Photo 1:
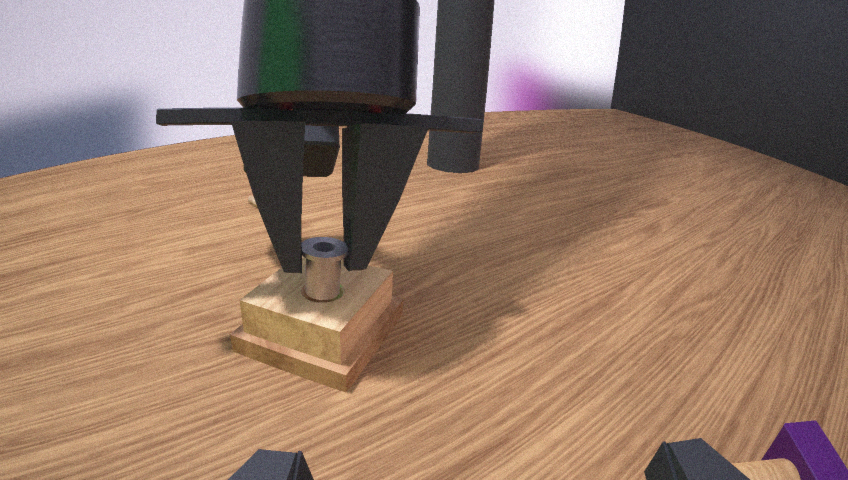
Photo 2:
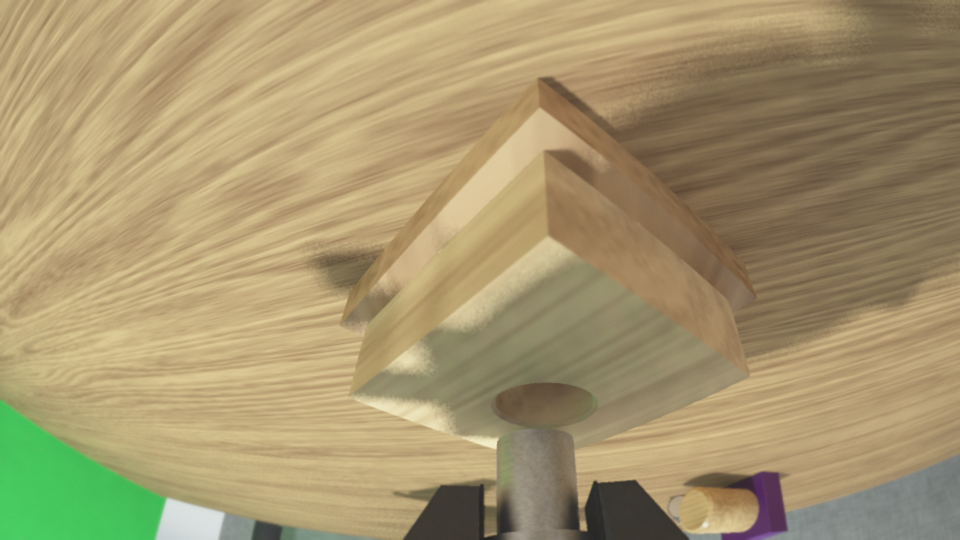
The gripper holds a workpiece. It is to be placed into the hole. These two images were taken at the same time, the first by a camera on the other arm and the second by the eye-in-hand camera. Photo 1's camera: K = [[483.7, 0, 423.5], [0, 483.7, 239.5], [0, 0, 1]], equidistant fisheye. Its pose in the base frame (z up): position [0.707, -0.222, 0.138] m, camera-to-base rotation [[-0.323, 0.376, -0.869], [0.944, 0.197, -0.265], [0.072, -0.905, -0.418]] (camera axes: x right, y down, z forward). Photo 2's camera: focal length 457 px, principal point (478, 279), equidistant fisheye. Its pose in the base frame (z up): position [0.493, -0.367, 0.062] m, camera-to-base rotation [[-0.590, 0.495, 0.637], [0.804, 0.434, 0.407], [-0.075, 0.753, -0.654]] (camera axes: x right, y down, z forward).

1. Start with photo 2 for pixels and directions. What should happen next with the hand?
Tilt the workpiece's tail end 3° to the left, pivoting on its leading end. Shift the workpiece 1.7 mm to the right and 7.0 mm toward the viewer. Then guide it straight in.
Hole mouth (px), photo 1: (322, 290)
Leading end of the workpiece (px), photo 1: (322, 291)
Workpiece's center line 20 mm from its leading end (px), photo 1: (324, 248)
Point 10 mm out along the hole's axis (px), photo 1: (322, 270)
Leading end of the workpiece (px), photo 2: (535, 442)
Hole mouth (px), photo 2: (544, 407)
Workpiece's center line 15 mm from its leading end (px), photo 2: (538, 519)
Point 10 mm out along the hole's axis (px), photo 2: (544, 459)
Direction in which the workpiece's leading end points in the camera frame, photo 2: [0.02, -0.75, 0.66]
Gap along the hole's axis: 4.2 mm
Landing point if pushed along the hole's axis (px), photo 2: (535, 422)
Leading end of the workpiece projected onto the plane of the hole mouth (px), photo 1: (322, 299)
